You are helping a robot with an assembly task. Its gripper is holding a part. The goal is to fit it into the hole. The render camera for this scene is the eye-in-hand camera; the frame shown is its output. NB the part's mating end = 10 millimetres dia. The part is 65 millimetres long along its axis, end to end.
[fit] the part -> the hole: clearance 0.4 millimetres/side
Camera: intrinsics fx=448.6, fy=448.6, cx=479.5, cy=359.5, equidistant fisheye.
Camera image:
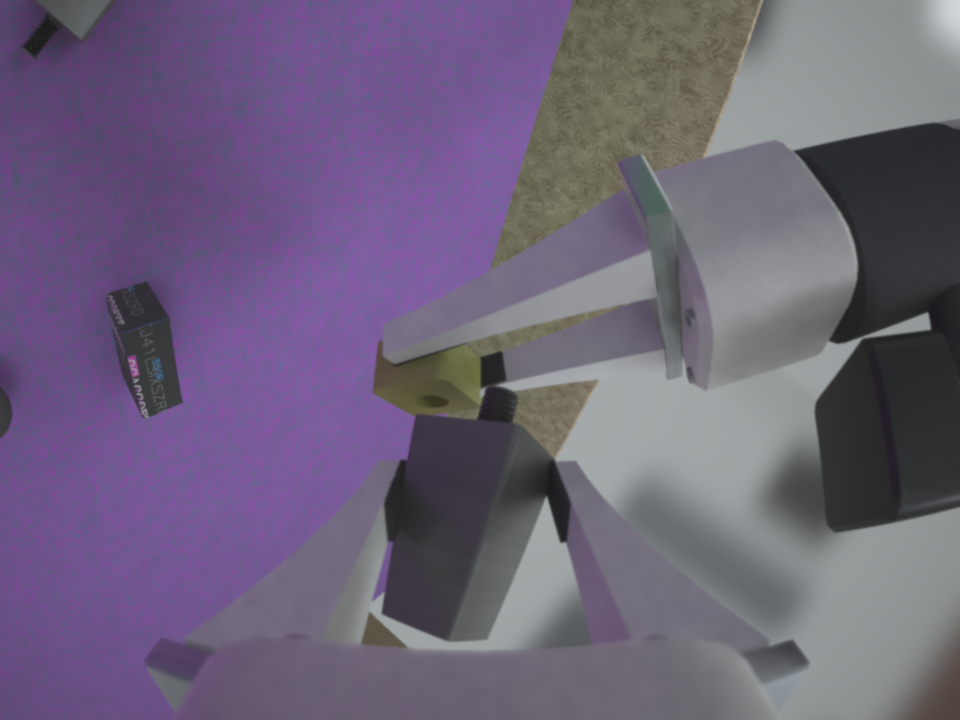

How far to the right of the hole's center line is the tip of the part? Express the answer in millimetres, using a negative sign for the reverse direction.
20.3

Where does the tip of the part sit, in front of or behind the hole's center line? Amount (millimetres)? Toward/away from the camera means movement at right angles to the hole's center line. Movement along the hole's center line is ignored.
in front, 13.2 mm

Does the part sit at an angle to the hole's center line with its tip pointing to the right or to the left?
right
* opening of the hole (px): [431, 401]
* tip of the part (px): [502, 393]
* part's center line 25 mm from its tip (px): [478, 480]
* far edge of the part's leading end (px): [500, 399]
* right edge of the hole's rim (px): [449, 402]
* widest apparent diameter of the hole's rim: 35 px
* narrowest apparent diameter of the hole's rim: 12 px
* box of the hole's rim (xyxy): [414, 395, 449, 407]
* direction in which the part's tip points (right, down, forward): [0.26, -0.87, 0.42]
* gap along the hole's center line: 2.0 mm
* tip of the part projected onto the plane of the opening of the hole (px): [502, 386]
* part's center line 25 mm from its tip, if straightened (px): [503, 483]
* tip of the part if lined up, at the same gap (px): [431, 408]
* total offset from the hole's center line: 24.2 mm
